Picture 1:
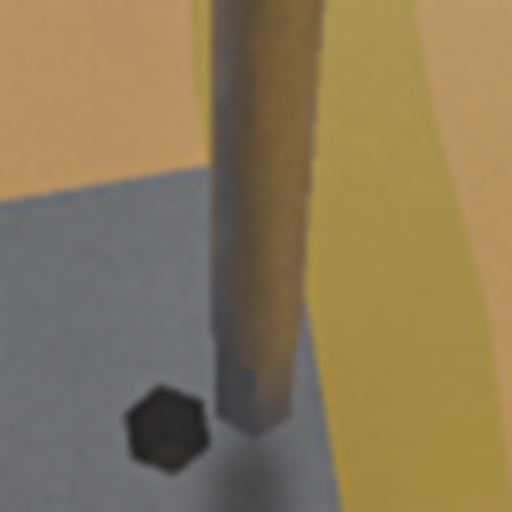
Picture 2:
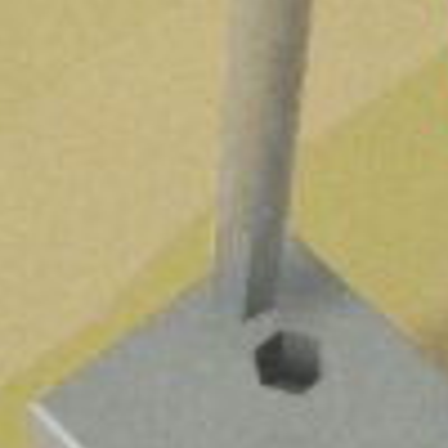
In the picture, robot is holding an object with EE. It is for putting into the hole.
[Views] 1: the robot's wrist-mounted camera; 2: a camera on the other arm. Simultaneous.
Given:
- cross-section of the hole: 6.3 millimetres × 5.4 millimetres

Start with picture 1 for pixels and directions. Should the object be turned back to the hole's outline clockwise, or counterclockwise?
counterclockwise

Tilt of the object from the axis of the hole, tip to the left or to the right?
left

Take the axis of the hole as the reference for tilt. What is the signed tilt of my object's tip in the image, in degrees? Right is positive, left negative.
-2°

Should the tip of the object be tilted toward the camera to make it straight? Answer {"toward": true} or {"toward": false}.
{"toward": true}

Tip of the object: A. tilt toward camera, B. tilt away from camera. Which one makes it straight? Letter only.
A

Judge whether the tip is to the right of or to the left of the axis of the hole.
right

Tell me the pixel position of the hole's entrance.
[167, 429]

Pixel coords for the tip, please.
[252, 396]

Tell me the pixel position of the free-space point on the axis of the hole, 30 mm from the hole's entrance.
[133, 123]

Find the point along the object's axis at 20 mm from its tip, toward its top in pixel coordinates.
[258, 233]

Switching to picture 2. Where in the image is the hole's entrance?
[291, 361]

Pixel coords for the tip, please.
[240, 295]

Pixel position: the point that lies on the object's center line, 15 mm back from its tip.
[255, 159]

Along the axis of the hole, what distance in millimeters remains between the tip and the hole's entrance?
2.3 mm

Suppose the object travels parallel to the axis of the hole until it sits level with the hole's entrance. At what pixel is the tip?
[240, 313]

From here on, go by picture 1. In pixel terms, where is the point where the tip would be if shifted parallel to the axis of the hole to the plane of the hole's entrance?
[253, 415]
